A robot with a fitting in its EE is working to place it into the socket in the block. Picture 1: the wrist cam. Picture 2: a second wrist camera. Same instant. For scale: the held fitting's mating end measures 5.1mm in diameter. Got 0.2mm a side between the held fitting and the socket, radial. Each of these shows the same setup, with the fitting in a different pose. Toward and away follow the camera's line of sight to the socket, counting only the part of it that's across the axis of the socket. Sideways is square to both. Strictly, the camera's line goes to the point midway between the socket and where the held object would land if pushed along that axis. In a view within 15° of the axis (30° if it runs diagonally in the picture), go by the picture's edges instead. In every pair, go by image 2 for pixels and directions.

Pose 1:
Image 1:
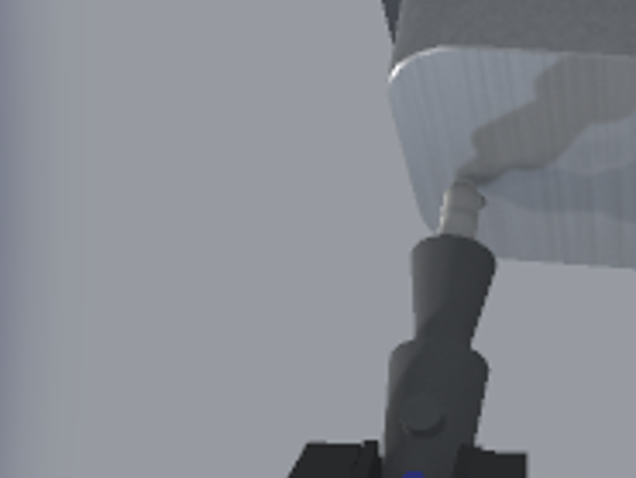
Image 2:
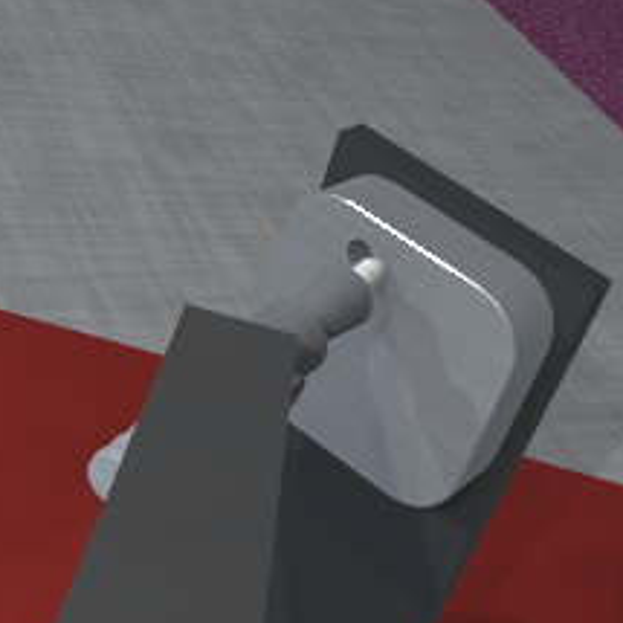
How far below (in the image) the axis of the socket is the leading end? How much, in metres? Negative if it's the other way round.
0.0036
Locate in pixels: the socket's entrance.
(359, 254)
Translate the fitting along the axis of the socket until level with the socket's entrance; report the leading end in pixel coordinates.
(378, 267)

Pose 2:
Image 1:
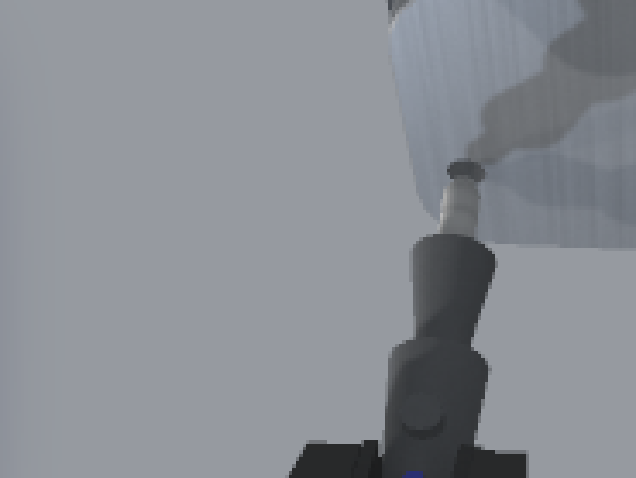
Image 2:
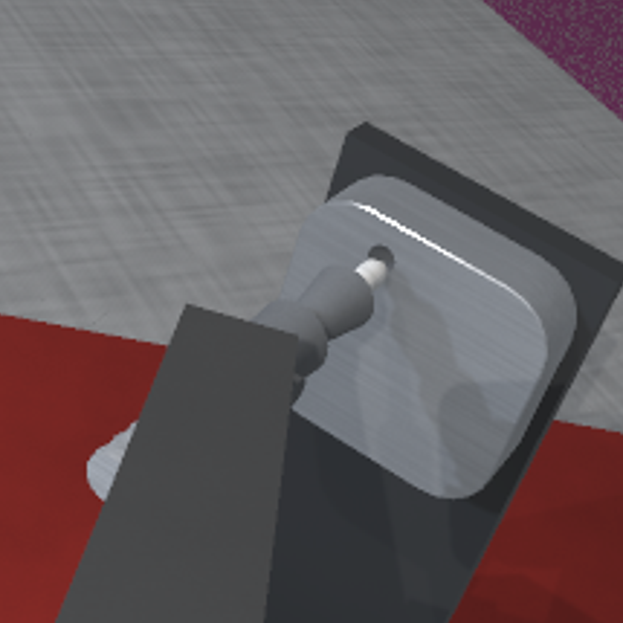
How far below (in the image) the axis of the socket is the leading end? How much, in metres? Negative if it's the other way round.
0.0011
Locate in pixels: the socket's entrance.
(381, 259)
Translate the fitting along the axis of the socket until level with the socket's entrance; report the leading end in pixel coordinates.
(387, 262)

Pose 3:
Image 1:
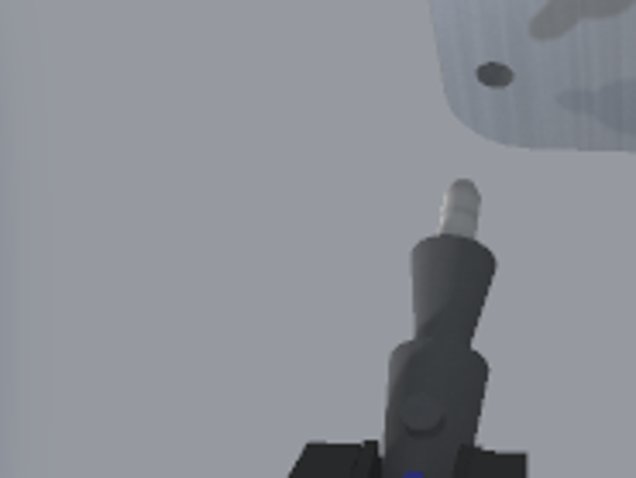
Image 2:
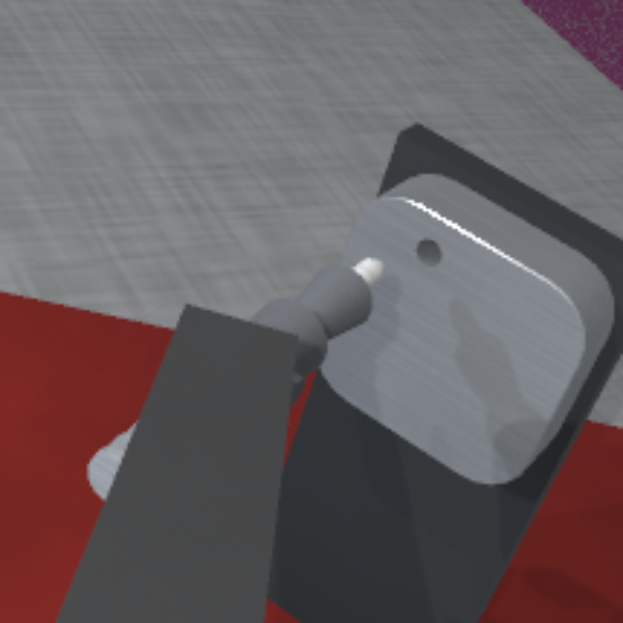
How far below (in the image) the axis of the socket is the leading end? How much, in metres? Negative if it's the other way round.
-0.0032
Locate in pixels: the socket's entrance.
(429, 252)
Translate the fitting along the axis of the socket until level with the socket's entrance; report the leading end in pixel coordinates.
(424, 234)

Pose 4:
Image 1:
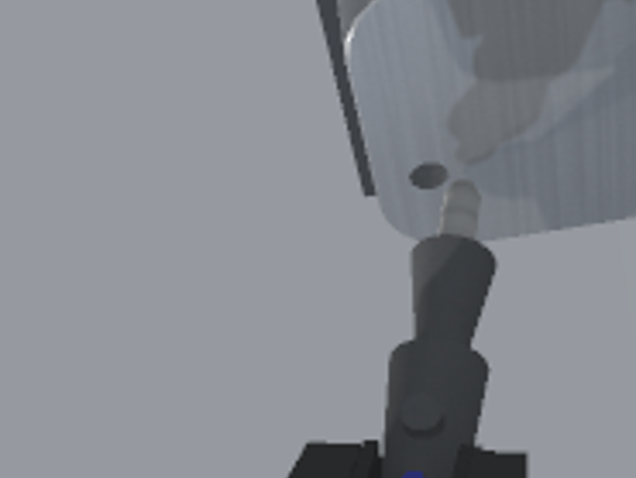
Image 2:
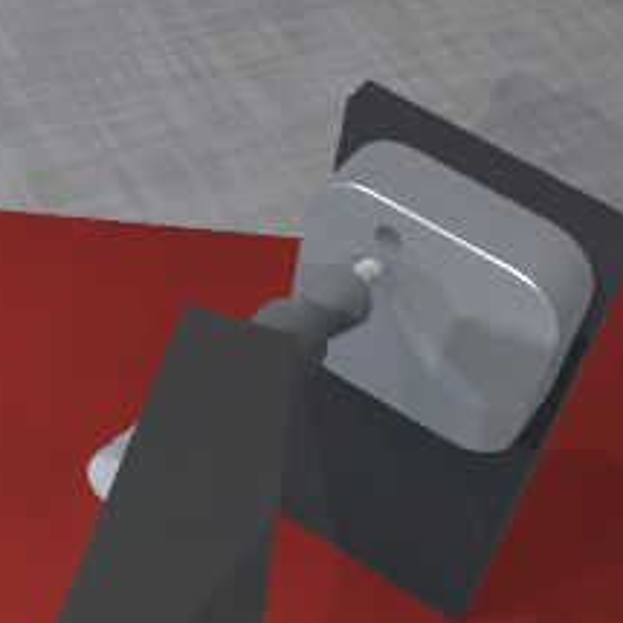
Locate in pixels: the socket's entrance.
(388, 238)
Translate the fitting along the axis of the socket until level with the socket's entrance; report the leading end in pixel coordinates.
(386, 257)

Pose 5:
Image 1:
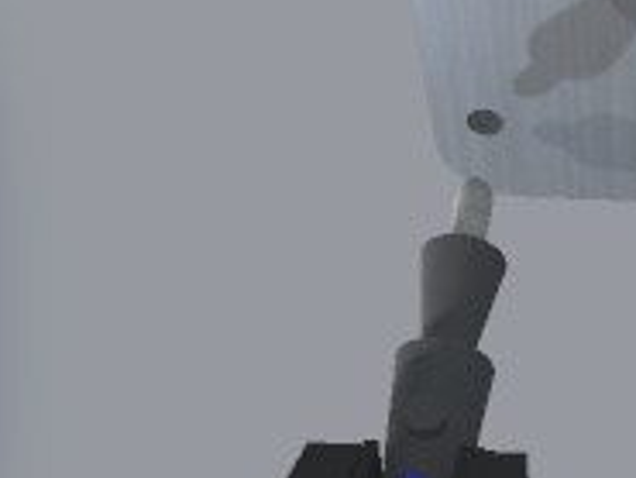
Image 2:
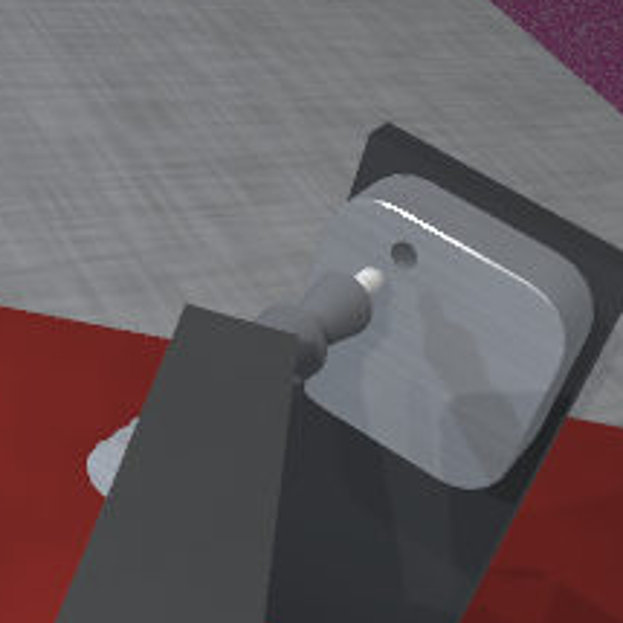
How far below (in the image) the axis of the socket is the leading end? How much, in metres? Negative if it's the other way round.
0.0001
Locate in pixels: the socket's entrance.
(404, 255)
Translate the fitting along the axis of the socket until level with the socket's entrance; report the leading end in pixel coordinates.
(404, 255)

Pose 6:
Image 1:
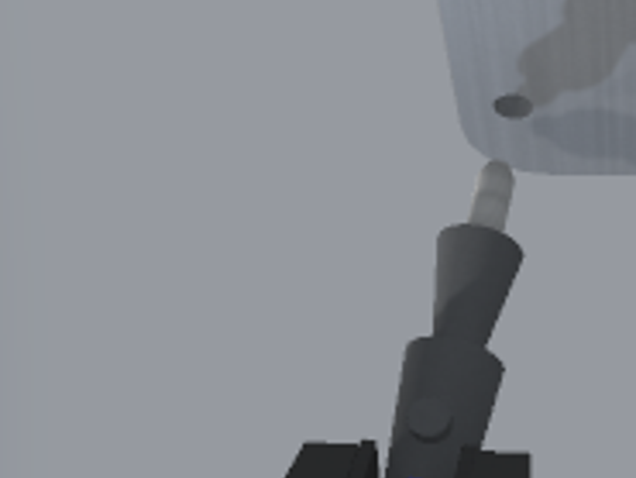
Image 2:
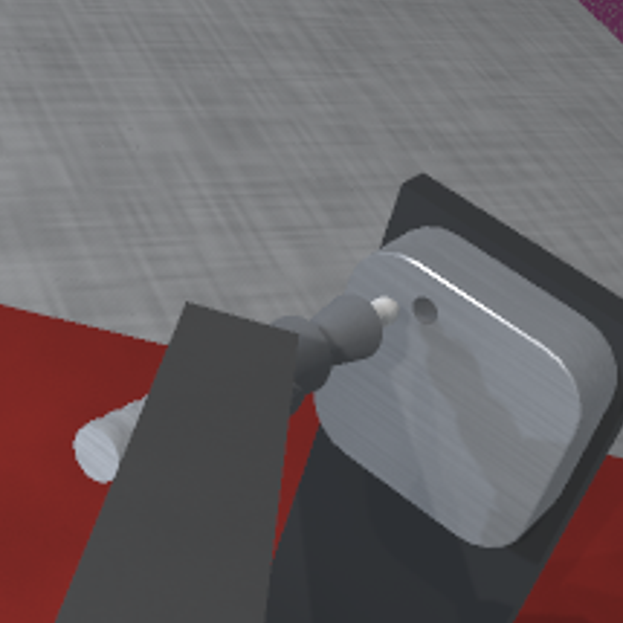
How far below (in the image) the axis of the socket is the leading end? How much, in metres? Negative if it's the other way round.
-0.0037
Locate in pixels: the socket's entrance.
(424, 310)
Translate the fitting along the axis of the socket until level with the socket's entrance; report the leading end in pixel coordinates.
(413, 293)
